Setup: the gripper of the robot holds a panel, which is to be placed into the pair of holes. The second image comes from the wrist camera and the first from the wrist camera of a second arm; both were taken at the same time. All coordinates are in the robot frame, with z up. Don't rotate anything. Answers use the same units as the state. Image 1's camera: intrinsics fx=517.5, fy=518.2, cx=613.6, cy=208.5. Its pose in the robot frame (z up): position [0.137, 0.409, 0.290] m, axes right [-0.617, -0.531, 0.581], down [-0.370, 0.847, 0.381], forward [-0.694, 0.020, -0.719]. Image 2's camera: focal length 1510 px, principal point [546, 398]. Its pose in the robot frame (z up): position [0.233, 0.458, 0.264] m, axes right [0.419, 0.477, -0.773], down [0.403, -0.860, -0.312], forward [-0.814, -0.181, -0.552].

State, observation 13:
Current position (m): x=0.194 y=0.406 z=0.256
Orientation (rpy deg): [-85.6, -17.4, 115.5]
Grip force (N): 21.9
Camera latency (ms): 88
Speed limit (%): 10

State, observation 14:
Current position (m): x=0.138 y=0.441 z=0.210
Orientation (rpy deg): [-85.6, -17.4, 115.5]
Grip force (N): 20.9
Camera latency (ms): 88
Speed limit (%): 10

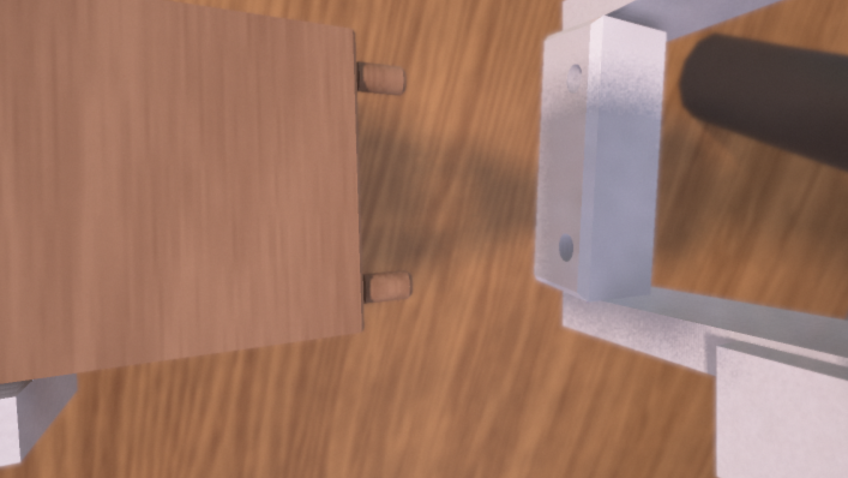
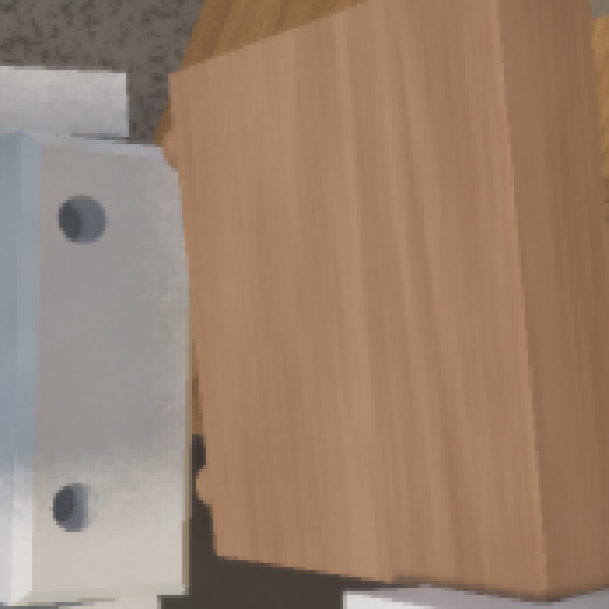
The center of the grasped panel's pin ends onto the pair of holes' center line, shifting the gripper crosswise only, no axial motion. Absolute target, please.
x=0.140 y=0.437 z=0.209
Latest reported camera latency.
88 ms
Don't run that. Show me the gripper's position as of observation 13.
x=0.194 y=0.406 z=0.256
